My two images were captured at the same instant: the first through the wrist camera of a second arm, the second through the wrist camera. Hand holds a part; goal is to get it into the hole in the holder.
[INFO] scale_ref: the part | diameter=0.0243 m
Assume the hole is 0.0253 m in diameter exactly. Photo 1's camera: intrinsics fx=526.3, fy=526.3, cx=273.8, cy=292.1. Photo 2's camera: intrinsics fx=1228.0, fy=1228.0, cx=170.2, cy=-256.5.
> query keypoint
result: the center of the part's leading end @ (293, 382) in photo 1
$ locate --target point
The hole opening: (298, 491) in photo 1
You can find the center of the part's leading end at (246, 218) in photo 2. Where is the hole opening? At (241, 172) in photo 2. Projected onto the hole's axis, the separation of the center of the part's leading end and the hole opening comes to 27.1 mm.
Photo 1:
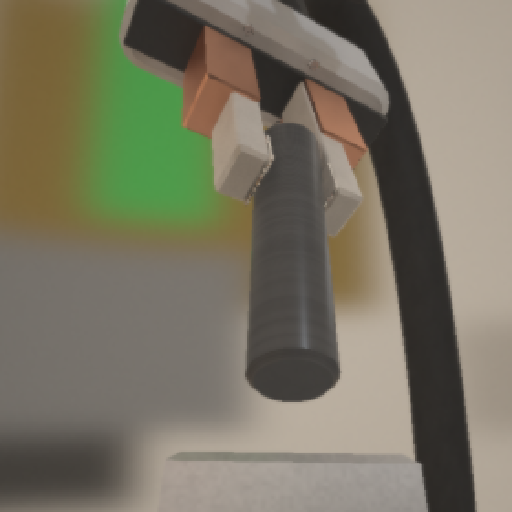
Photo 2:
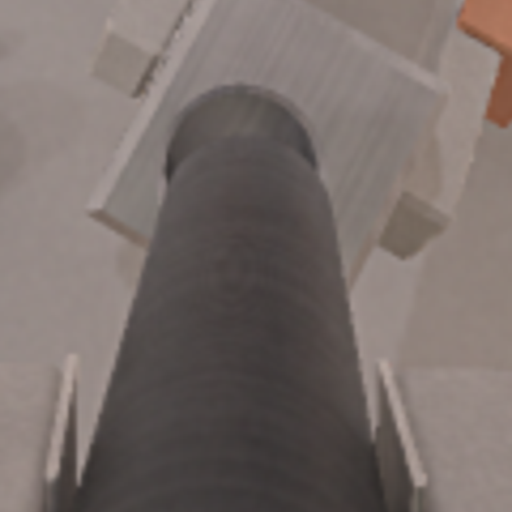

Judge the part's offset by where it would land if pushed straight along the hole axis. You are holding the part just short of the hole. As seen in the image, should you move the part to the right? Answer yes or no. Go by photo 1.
Yes

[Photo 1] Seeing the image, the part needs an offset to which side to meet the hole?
The right

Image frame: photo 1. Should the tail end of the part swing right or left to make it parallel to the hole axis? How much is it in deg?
1° right

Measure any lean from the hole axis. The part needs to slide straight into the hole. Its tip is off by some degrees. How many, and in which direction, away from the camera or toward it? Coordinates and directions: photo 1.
7 degrees, toward the camera.

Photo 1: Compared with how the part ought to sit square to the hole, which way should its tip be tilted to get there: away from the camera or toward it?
Away from the camera
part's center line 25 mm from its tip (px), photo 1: (291, 306)
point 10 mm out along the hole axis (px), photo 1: (298, 446)
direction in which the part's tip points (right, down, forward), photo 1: [0.00, 0.75, -0.66]
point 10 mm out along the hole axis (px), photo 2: (243, 182)
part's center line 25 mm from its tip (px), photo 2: (243, 280)
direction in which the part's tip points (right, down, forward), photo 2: [0.08, 0.08, 0.99]
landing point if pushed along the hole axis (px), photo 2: (240, 187)
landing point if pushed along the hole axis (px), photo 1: (294, 494)

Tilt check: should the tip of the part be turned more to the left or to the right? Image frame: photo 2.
left

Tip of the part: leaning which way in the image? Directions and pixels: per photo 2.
Right
